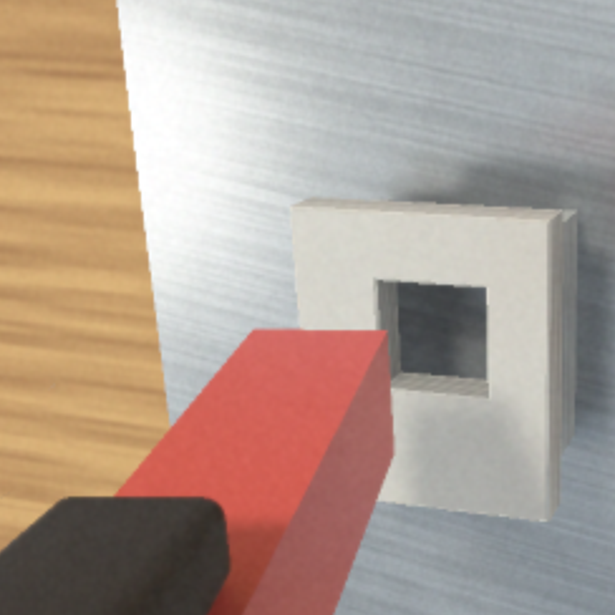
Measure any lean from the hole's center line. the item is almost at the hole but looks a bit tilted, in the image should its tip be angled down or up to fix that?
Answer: its tip should be angled down.

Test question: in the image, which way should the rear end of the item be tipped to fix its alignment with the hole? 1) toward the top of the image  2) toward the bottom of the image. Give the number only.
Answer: 1

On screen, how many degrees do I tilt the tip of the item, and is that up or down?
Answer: 3°, down

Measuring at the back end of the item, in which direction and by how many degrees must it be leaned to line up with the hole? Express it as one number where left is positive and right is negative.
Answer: +12°

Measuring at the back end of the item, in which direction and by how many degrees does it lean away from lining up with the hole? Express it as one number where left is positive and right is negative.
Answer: -12°

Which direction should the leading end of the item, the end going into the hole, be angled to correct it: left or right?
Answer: right

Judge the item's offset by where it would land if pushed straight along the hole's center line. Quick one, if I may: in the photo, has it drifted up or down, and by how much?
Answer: Up, 2.9 mm

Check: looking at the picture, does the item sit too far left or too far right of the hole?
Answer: Too far left

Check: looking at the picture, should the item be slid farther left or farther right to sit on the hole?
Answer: Farther right
